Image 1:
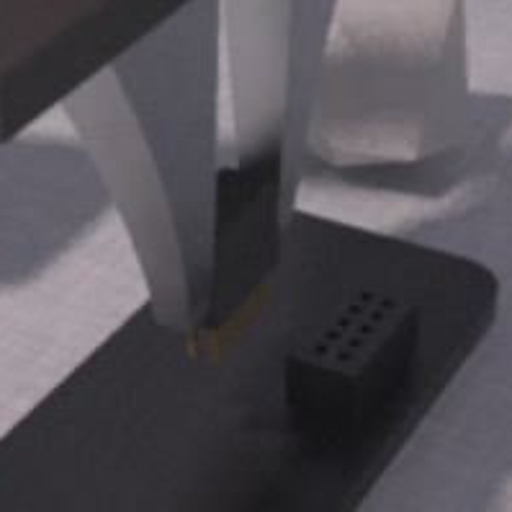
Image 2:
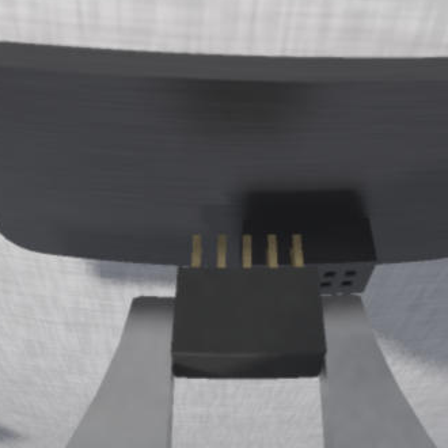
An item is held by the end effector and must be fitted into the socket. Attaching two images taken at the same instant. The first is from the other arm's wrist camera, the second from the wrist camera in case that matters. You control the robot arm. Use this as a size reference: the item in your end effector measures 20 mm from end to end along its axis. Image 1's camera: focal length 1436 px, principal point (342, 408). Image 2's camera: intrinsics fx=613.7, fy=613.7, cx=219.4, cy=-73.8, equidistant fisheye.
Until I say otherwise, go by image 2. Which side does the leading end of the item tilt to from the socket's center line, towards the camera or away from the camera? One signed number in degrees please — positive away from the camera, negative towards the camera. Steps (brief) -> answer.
Leading end at (246, 244)
20 mm back along its center line: (247, 366)
If it were straight, that would be at (249, 369)
The difference has a component of 2.9 px towards the camera
At about 2.73 px/mm, that's 2.9 / 2.73 = 1.1 mm
Its back end leans asin(1.1 / 20) = 3° that way, so its leading end points away from the camera
So: 3
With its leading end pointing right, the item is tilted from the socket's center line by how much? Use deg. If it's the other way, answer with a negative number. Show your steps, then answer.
Leading end at (246, 244)
20 mm back along its center line: (247, 366)
If it were straight, that would be at (249, 369)
The difference has a component of 1.0 px left
At about 8.13 px/mm, that's 1.0 / 8.13 = 0.1 mm
Its back end leans asin(0.1 / 20) = 0° that way
So: 0
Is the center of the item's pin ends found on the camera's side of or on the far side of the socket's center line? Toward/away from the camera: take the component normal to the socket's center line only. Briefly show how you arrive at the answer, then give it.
Image 2: leading end at (246, 244), socket at (307, 280)
Image 1: leading end at (229, 329), socket at (354, 325)
Let g be the gap along the axis, d the offset away from image 2's camera, and s the offset to the right in image 2
s ≈ -8.8 mm
In image 2 it looks -6.3 mm out along the axis: 0.87 g + 0.48 d + 0.02 s = -6.3
In image 1 it looks -17.5 mm across the axis (right is positive): 0.95 d + 0.31 s = -17.5
Solving: g = 1.5 mm, d = -15.5 mm
So: camera's side
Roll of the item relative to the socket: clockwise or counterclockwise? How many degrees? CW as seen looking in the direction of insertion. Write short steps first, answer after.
Across its leading end, its midline runs from (194, 243) to (298, 243)
Matched to the socket, that would run from (194, 242) to (298, 244)
So it's rolled about 2° counterclockwise
So: counterclockwise, 2°
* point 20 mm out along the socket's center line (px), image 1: (356, 204)
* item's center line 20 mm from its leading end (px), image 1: (215, 204)
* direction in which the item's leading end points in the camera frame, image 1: [0.04, 0.78, 0.63]
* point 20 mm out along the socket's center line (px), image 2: (317, 390)
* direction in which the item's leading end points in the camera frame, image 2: [0.02, -0.42, 0.91]
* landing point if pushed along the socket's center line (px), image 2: (246, 235)
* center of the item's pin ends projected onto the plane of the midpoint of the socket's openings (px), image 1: (230, 338)
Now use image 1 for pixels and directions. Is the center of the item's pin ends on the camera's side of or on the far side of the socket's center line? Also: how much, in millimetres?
camera's side, 2.7 mm
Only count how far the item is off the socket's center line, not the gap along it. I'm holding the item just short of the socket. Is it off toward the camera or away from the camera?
It's off toward the camera.
